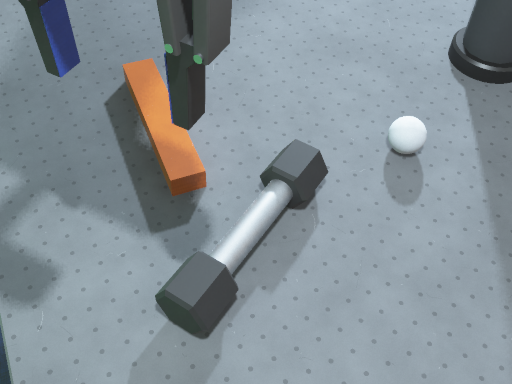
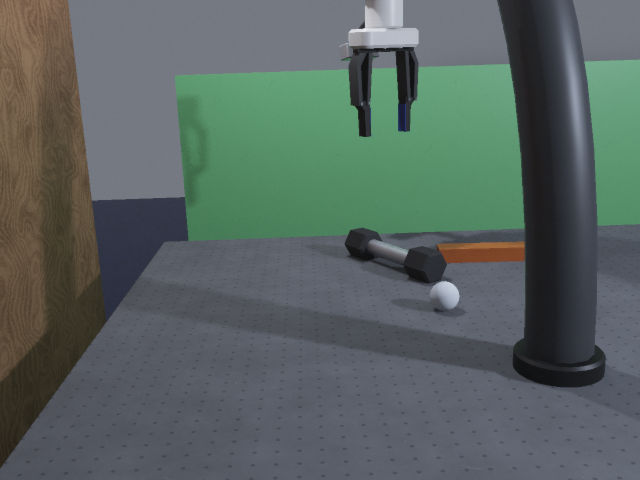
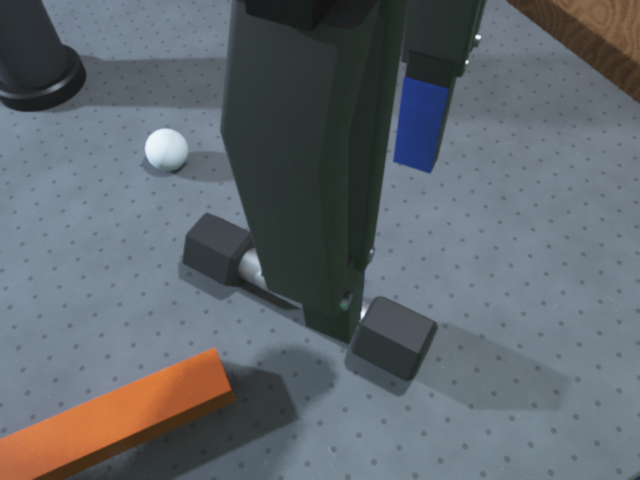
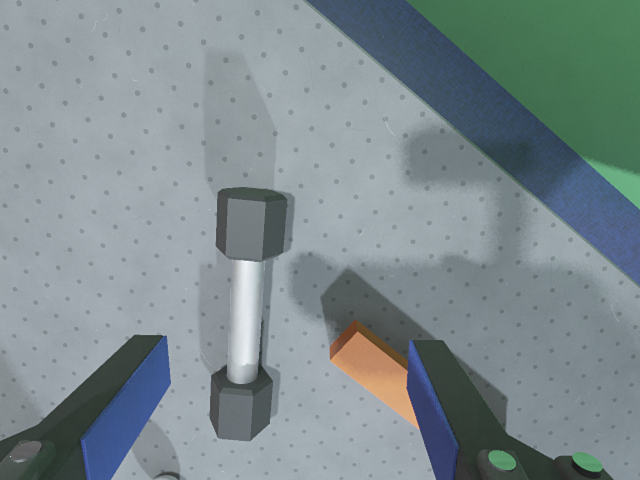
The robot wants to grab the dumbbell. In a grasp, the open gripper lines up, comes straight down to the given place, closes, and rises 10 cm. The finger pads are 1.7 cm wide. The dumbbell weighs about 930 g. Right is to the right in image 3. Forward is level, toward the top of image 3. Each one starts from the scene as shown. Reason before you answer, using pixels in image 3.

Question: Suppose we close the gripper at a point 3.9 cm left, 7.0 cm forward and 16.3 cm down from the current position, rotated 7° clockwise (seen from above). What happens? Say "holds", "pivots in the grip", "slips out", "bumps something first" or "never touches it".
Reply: Open fingertips: [272, 326] and [329, 249]
Their height above the table: 3.0 cm
Way in: clear.
The fingers overlap it by 0.3 cm from their tips.
They meet a corner or a slope.
That's too steep for friction to hold.
Answer: slips out

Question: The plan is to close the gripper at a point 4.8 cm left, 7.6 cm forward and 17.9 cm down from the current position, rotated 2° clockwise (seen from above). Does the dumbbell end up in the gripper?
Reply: Open fingertips: [266, 330] and [315, 253]
Their height above the table: 1.5 cm
Way in: clear.
The fingers overlap it by 1.9 cm from their tips.
Width at the pads: 2.4 cm
Once gripped, the pads press on it head-on.
Weight: about 930 g
Center of mass: [304, 291], 1.1 cm horizontally from the middle of where it's gripped
The pads can hold that.
Answer: Yes
